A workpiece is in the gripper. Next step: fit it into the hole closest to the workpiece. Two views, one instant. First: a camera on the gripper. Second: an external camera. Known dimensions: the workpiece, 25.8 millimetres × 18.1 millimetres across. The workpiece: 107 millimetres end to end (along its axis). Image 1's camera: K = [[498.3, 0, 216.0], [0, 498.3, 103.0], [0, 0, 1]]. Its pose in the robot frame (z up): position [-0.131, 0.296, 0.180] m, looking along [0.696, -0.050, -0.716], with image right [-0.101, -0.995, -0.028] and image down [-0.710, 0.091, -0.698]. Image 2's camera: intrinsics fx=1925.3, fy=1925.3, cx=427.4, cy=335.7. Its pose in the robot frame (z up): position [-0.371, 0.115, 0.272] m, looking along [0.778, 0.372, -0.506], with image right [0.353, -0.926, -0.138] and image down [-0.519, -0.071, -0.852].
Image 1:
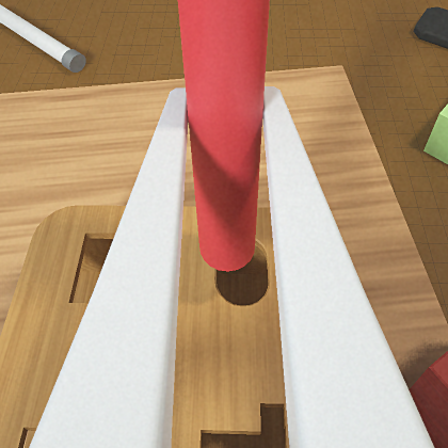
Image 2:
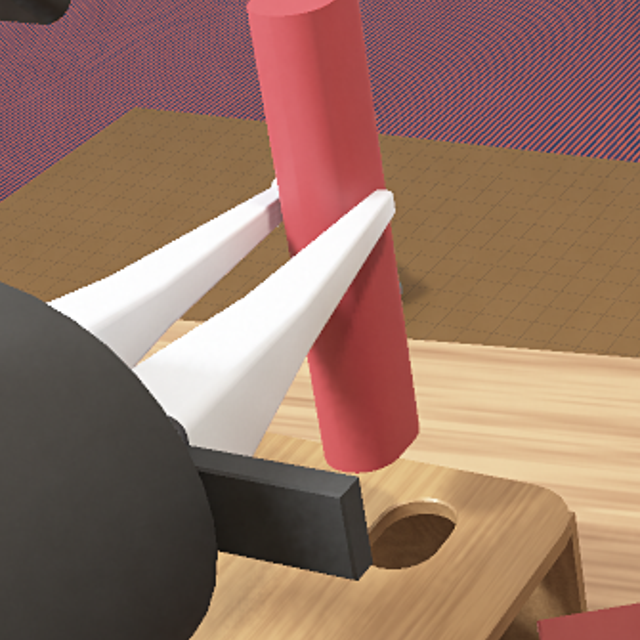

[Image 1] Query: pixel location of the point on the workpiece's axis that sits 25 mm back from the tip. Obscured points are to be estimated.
[226, 189]
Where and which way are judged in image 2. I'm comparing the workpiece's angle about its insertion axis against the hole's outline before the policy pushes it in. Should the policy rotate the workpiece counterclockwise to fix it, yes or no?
No.
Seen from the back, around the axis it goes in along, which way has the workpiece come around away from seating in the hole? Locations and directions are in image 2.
Counterclockwise
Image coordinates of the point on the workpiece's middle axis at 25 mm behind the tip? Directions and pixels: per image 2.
[357, 347]
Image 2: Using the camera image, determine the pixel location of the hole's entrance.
[408, 532]
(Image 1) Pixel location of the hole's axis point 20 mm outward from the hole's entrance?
[242, 241]
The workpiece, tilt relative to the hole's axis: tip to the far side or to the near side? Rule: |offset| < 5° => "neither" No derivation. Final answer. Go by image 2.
neither
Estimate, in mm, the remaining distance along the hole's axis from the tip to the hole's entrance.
25 mm
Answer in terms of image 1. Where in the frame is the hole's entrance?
[242, 268]
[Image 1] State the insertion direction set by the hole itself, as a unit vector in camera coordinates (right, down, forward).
[0.03, 0.70, 0.72]
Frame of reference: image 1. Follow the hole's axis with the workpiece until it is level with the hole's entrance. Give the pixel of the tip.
[227, 269]
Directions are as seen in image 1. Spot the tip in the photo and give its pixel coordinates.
[227, 234]
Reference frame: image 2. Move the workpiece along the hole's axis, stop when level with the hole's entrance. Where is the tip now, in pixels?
[388, 528]
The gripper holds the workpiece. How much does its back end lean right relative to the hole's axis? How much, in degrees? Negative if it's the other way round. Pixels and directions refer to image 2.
+1
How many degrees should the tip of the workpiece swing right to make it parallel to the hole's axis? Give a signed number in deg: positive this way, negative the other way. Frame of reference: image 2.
+1
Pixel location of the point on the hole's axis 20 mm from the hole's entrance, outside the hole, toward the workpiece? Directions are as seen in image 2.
[395, 462]
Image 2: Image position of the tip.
[372, 442]
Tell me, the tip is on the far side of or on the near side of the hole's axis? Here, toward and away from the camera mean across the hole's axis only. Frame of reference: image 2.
far side
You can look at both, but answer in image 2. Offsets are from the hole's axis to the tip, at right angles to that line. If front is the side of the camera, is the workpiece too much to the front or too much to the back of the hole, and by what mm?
Too much to the back, 3 mm.
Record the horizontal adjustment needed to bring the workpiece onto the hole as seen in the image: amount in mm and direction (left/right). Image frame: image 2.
4 mm right
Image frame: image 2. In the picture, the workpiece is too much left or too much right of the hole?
Too much left
